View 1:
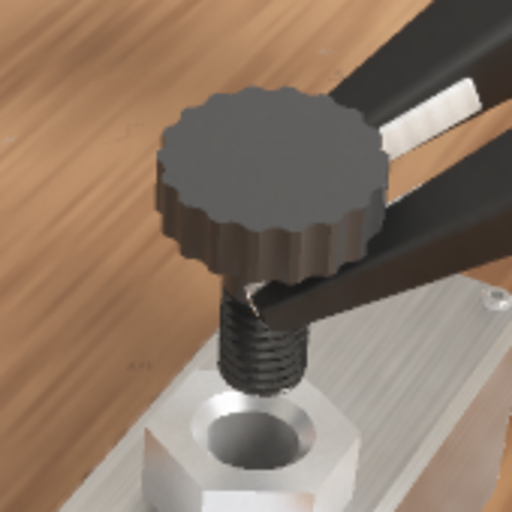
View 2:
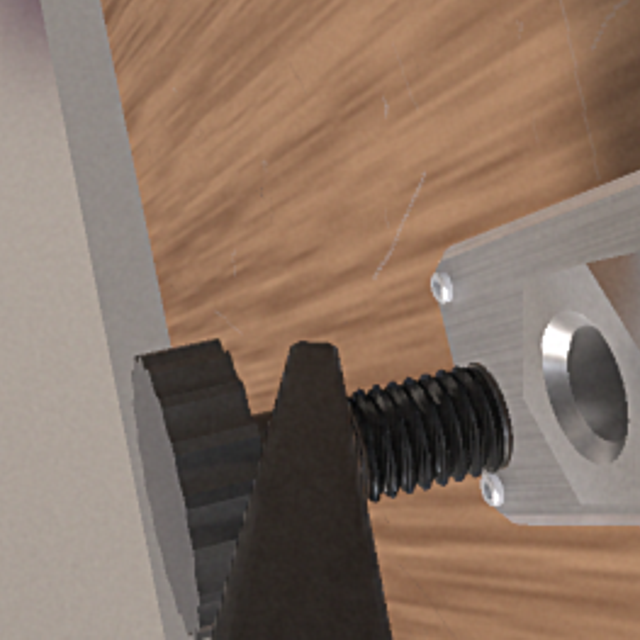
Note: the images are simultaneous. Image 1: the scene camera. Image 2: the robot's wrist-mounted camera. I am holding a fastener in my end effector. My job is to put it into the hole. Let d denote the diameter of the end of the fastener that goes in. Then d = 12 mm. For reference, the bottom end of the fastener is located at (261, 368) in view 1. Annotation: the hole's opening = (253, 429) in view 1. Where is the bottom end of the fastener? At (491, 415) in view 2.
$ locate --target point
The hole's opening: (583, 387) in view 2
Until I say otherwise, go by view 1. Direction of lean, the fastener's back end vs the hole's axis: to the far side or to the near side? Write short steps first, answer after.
Tip at (261, 368)
30 mm back along its center line: (270, 196)
If it were straight, that would be at (282, 182)
The difference has a component of 13.6 px to the near side
At about 4.44 px/mm, that's 13.6 / 4.44 = 3.1 mm
Its back end leans asin(3.1 / 30) = 6° that way, so its tip points to the far side
Answer: Near side
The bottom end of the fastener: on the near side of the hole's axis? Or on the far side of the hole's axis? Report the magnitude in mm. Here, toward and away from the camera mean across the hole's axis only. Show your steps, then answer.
View 1: tip at (261, 368), hole at (253, 429)
View 2: tip at (491, 415), hole at (583, 387)
Let g be the gap along the axis, d the offset away from view 1's camera, and s the offset to the right in view 1
s ≈ 0.3 mm
In view 1 it looks 8.2 mm out along the axis: 0.77 g + 0.64 d = 8.2
In view 2 it looks 10.3 mm out along the axis: 0.87 g - 0.46 d - 0.17 s = 10.3
Solving: g = 11.4 mm, d = -0.9 mm
Answer: 0.9 mm to the near side
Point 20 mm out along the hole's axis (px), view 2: (421, 427)
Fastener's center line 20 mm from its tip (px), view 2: (316, 457)
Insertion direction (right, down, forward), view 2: [0.93, -0.13, 0.35]
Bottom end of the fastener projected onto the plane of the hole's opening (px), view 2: (581, 392)
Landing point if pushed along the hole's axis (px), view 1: (254, 433)
